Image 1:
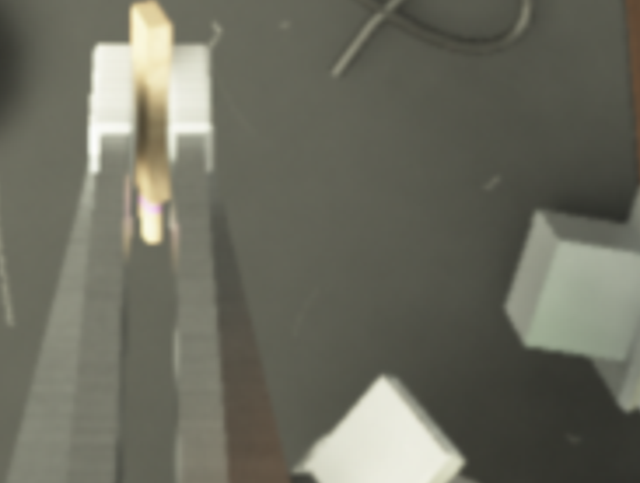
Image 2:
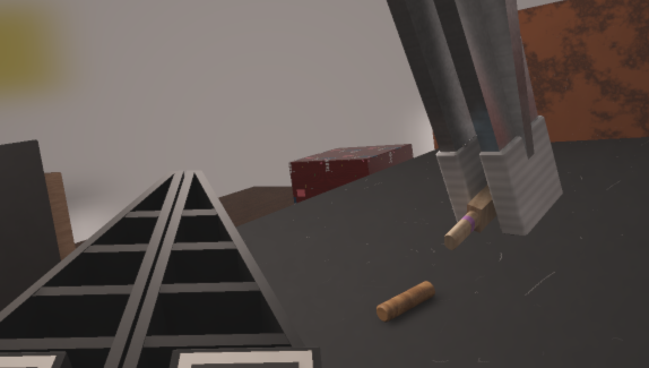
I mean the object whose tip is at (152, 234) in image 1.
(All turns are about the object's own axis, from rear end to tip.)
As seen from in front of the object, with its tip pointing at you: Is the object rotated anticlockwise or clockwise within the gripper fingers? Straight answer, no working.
clockwise
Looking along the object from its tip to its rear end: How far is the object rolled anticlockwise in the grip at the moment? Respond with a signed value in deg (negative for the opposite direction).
-19.7
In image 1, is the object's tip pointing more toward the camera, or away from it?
away
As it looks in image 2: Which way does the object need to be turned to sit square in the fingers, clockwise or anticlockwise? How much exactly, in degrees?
anticlockwise, 19.7 degrees
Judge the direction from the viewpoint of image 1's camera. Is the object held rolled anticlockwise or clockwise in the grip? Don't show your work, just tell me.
anticlockwise
